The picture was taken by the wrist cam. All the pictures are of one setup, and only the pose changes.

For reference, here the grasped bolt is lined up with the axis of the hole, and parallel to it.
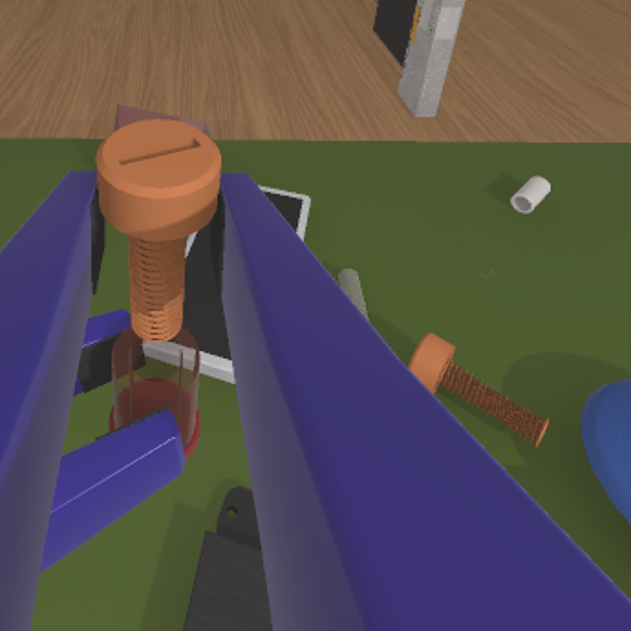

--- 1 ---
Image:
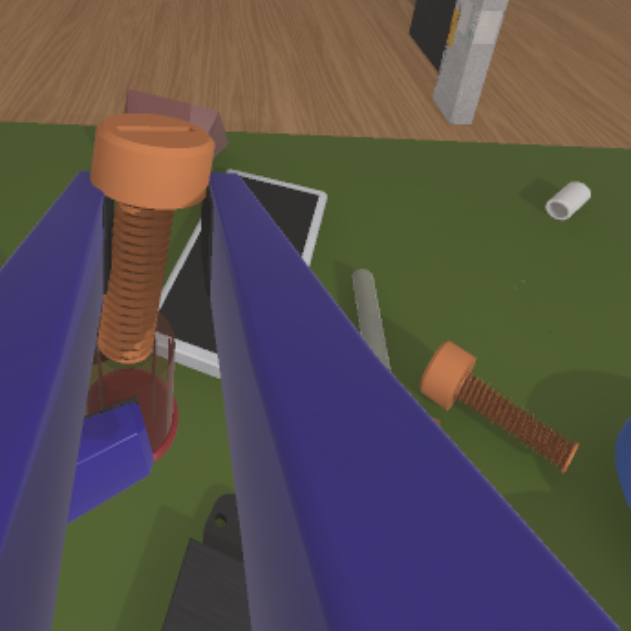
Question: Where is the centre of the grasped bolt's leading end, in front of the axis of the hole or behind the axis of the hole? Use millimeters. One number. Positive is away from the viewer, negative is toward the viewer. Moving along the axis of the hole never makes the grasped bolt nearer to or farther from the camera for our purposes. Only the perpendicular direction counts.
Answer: -2.0

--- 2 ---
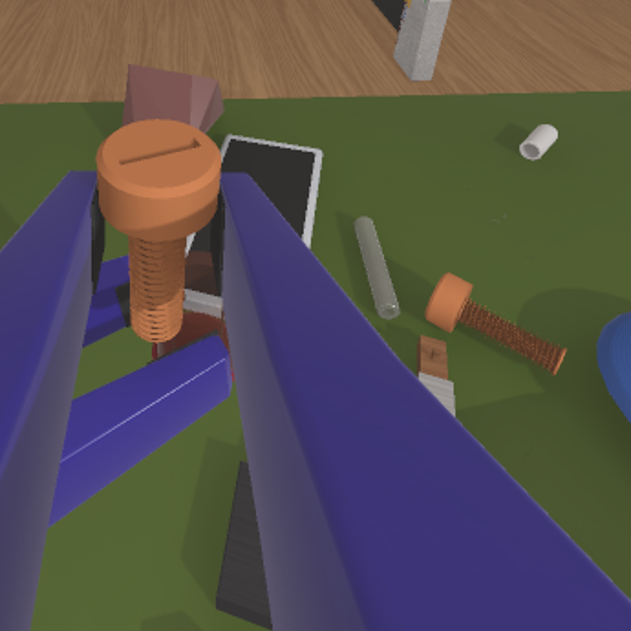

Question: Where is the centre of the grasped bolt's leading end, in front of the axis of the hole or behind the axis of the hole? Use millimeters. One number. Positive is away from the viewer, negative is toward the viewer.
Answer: -10.8

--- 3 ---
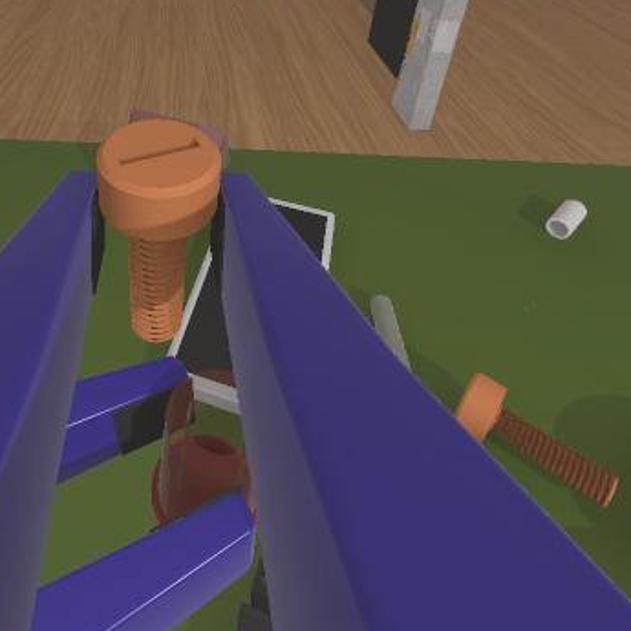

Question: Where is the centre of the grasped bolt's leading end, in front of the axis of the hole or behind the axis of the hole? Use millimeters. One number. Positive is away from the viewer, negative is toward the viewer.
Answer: 19.2

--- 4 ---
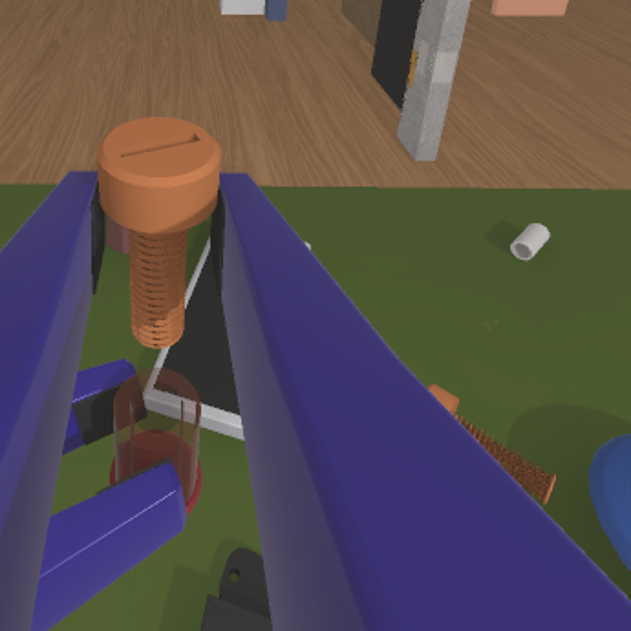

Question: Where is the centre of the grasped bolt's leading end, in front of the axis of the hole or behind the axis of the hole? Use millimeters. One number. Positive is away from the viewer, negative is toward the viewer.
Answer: 1.6

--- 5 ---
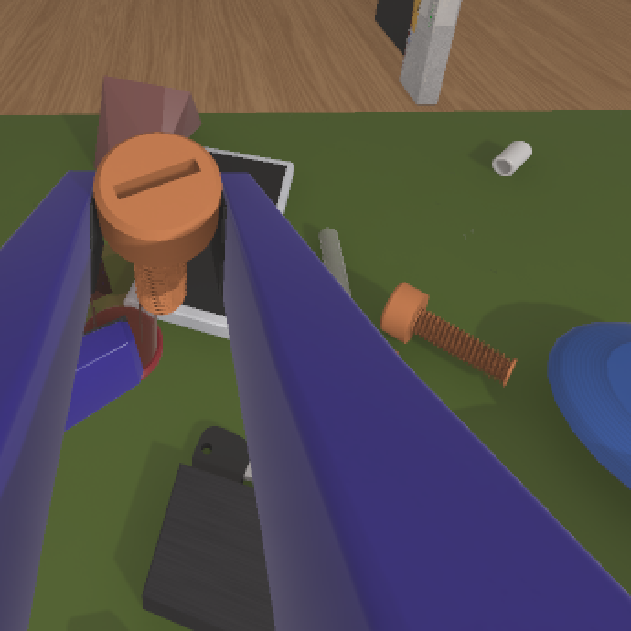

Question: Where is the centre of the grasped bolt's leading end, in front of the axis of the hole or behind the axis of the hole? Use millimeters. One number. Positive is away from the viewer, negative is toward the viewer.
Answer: -7.4

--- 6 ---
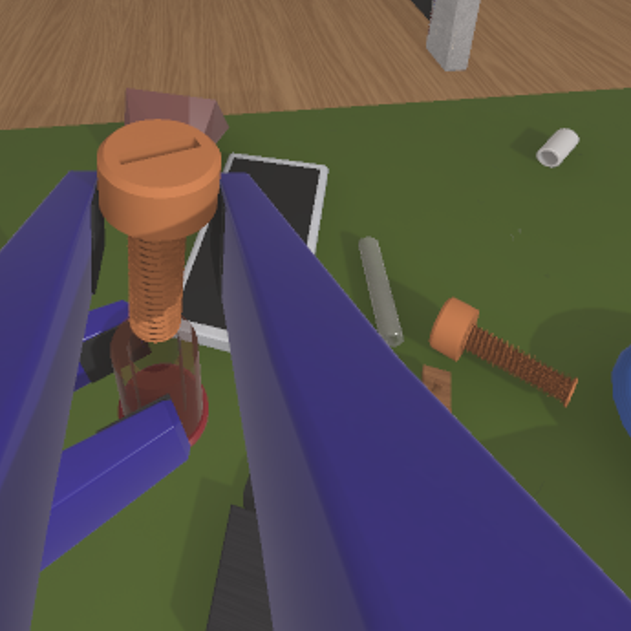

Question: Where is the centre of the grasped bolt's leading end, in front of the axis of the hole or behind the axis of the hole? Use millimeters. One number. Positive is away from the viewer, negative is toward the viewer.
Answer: -1.2
